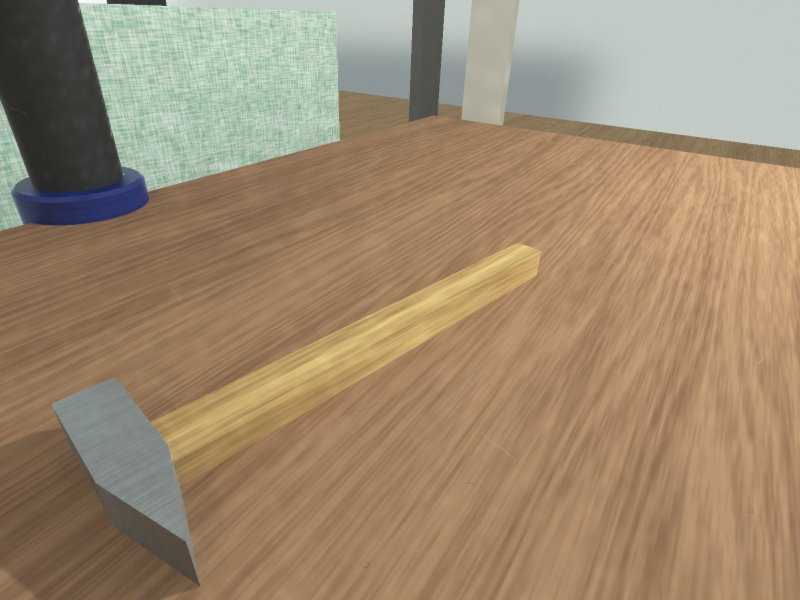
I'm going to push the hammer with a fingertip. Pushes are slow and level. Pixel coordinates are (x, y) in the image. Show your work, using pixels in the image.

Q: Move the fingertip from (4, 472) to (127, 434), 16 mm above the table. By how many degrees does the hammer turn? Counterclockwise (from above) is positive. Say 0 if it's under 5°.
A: Center of mass: (186, 432)
Looking along the push, its line passes 1 mm left of the center of mass.
That leaves almost no lever to turn it.
Answer: 0
